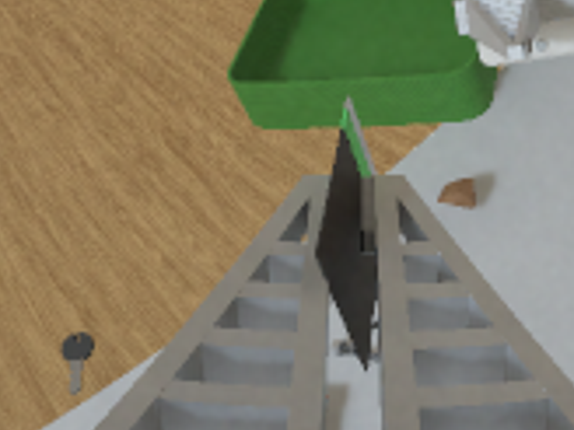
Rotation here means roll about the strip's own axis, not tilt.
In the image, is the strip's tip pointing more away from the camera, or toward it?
away
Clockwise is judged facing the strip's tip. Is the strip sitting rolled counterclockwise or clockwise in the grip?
clockwise
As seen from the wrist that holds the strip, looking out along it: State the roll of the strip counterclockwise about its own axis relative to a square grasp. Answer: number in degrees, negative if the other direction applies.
17
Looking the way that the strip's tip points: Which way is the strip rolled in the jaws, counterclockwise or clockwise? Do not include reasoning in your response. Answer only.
counterclockwise
